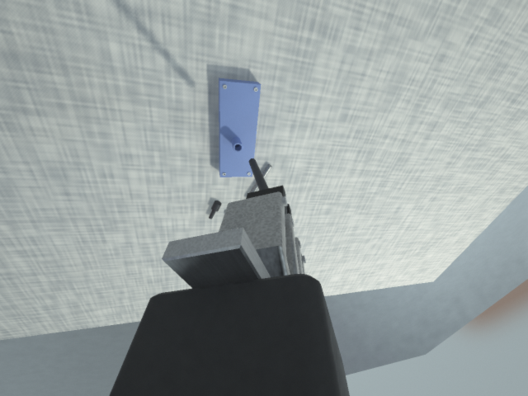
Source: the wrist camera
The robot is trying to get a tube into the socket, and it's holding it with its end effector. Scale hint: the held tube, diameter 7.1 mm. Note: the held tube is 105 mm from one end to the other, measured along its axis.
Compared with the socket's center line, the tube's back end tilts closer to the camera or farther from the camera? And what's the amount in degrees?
closer, 8°
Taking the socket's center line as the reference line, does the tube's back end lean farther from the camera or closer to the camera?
closer
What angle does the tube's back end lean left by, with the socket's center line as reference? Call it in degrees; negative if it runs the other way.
0
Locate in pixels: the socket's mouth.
(238, 147)
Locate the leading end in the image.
(252, 161)
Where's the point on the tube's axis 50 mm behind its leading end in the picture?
(260, 181)
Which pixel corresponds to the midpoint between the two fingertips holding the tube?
(269, 202)
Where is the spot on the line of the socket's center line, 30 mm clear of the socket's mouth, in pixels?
(241, 158)
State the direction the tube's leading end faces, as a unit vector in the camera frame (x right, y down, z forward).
[-0.18, -0.46, 0.87]
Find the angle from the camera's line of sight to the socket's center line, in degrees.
24°
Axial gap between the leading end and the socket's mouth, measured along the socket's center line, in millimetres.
Hard to tell at this size: about 23 to 50 mm. A closer look would help.
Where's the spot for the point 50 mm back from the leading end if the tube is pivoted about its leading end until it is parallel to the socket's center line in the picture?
(263, 188)
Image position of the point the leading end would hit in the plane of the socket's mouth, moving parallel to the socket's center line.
(245, 145)
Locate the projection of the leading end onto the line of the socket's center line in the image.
(243, 164)
